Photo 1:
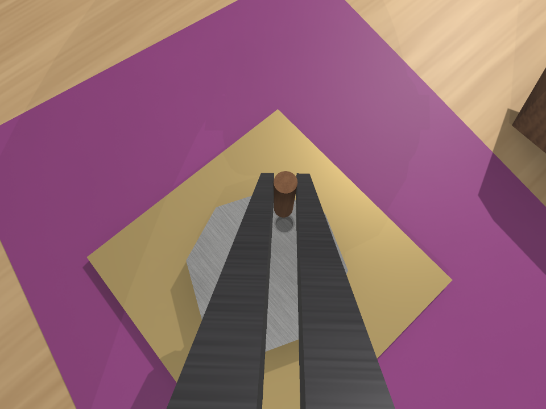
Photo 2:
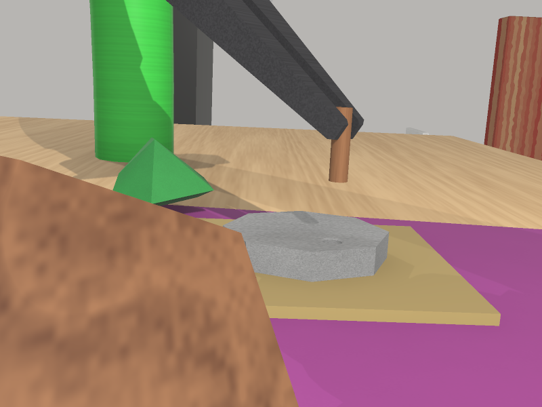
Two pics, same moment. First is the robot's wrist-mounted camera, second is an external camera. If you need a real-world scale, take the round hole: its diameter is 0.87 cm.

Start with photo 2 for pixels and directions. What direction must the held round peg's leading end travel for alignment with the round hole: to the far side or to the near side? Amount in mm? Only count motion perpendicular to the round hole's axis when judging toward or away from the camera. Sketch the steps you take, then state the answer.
Photo 2: bottom at (338, 181), round hole at (332, 240)
Photo 1: bottom at (283, 208), round hole at (284, 223)
Let g be the gap along the axis, d the offset away from photo 2's camera, and s the offset to the right in photo 2
s ≈ 0.6 mm
In photo 2 it looks 25.3 mm out along the axis: 0.97 g + 0.26 d = 25.3
In photo 1 it looks -1.0 mm across the axis (right is positive): -0.76 d - 0.65 s = -1.0
Solving: g = 25.9 mm, d = 0.8 mm
=> near side, 0.8 mm

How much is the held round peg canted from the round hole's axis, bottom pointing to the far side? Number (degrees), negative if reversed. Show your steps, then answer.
If it were straight, the held round peg would be seen about 81° from end-on
It's seen about 81° from end-on
Its top leans 81 - 81 = 0°
=> 0

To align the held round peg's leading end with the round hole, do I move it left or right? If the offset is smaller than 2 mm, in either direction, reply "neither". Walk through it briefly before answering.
Bottom at (338, 181), round hole at (332, 240)
Gap along the axis ≈ 26.0 mm
Pushed straight in, it lands at (334, 240)
Its miss has a component of 1.4 px right
Scale that way ≈ 2.33 px/mm
Offset = 1.4 / 2.33 = 0.6 mm
=> neither
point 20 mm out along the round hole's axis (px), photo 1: (285, 212)
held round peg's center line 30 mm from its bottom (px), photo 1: (285, 182)
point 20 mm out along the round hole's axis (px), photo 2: (335, 195)
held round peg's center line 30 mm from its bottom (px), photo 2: (343, 109)
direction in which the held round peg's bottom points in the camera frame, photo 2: [-0.05, 0.98, 0.21]
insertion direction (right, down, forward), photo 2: [-0.05, 0.98, 0.21]
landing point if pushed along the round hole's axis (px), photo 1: (282, 223)
